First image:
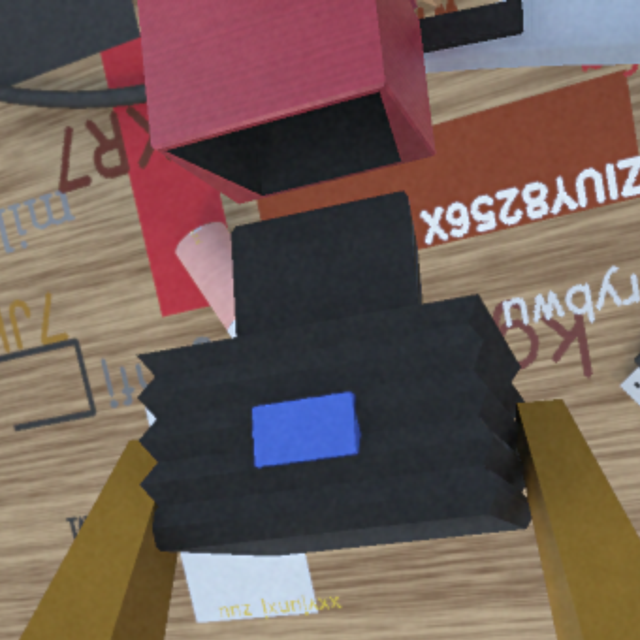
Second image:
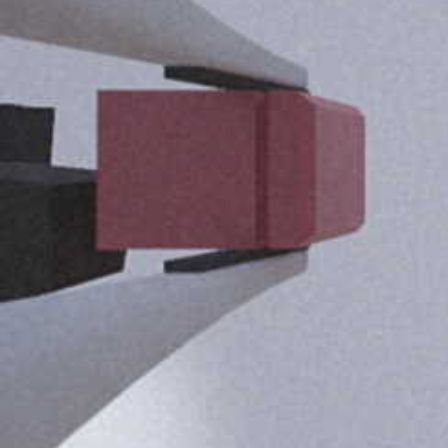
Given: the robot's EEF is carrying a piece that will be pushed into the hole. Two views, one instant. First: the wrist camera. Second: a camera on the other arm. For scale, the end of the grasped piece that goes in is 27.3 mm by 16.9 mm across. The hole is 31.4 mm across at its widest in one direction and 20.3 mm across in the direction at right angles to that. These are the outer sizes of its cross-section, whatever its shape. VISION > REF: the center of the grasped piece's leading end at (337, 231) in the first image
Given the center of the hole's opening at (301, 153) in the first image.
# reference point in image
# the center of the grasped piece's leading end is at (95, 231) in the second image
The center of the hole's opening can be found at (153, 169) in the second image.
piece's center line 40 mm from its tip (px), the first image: (357, 489)
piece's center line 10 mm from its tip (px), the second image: (29, 225)
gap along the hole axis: 8.6 mm
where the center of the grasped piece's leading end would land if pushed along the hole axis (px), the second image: (151, 230)
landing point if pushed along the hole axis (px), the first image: (331, 177)

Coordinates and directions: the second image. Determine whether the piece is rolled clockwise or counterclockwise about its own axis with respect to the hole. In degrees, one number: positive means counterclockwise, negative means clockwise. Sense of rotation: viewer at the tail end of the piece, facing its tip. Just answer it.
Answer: -3

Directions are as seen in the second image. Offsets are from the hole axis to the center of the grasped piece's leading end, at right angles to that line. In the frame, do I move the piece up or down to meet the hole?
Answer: up

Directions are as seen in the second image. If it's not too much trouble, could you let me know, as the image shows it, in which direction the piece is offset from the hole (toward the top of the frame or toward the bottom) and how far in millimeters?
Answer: Toward the bottom of the frame, 9.7 mm

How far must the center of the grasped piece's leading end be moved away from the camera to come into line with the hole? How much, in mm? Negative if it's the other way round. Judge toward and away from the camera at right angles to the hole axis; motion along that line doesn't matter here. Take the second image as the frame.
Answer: 0.1

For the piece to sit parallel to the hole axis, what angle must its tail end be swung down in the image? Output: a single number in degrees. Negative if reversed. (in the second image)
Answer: 6

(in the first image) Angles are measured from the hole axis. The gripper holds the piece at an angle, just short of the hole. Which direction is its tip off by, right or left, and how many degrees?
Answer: Right, 2 degrees

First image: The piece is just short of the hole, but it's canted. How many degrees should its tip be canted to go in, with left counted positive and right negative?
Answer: +2°
